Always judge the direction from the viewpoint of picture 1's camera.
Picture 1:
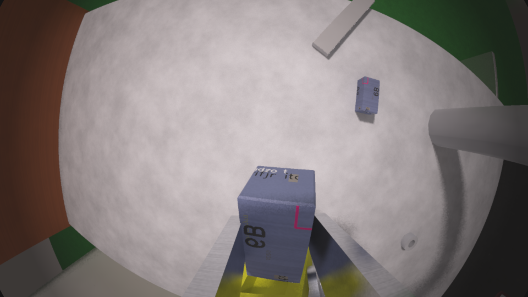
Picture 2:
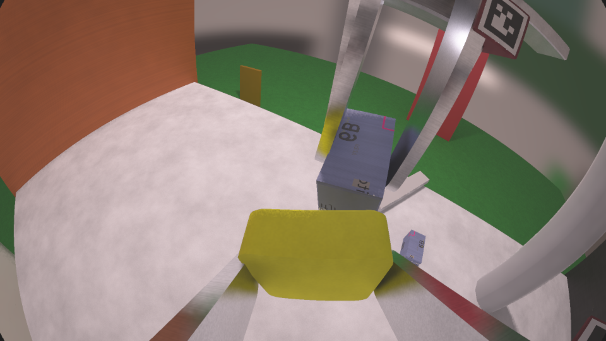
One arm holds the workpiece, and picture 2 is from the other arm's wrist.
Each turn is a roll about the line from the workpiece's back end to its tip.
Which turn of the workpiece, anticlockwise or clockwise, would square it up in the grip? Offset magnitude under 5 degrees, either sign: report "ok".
anticlockwise
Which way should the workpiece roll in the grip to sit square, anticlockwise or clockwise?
anticlockwise
